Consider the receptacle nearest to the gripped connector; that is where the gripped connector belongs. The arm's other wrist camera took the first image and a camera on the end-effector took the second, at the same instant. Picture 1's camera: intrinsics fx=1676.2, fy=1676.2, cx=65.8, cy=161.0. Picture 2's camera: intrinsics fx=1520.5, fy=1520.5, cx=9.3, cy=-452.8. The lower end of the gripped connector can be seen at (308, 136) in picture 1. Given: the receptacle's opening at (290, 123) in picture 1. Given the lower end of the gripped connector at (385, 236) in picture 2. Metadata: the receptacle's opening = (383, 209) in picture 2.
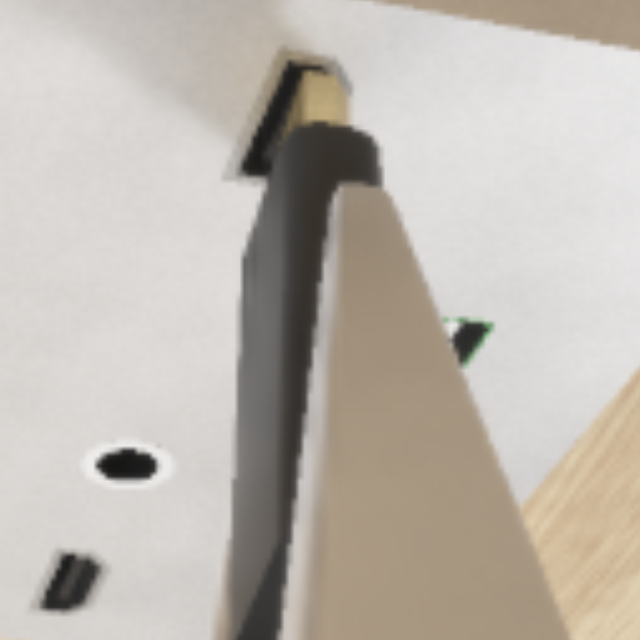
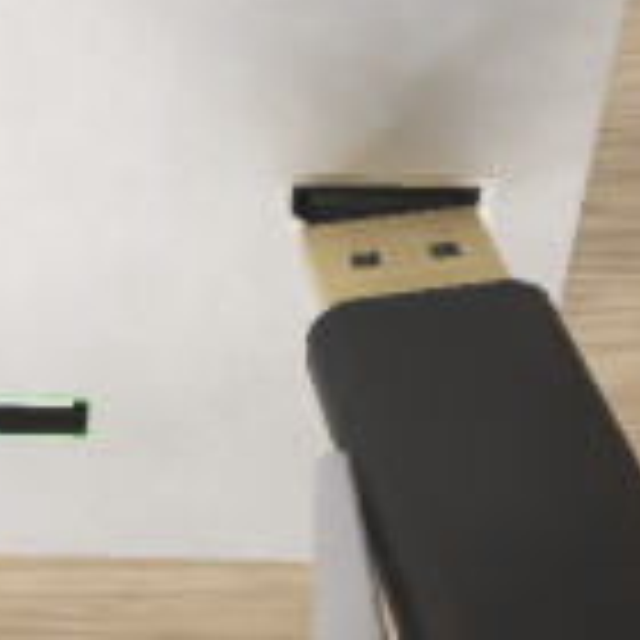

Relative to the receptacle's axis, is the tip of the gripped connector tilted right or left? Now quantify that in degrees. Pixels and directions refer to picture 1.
3° right
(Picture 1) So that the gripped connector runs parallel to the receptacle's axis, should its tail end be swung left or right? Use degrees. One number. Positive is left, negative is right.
-3
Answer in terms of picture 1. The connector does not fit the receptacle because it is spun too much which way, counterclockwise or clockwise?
counterclockwise
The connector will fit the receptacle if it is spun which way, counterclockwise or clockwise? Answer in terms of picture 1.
clockwise
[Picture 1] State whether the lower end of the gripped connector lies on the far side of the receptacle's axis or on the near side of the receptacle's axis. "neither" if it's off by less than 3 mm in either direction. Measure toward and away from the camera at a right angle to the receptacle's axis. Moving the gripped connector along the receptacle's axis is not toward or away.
neither
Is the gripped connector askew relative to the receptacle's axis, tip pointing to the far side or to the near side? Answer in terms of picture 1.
Far side
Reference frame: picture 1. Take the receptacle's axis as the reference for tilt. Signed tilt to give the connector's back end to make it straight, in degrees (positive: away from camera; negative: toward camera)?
+9°
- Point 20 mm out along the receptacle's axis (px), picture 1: (305, 310)
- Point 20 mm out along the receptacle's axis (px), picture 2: (440, 452)
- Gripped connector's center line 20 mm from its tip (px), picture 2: (485, 461)
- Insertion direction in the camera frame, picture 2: [0.03, -0.43, 0.90]
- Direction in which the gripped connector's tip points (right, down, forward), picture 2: [-0.10, -0.33, 0.94]
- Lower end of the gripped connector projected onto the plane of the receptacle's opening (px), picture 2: (382, 223)
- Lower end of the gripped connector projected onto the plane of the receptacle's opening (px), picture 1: (308, 126)
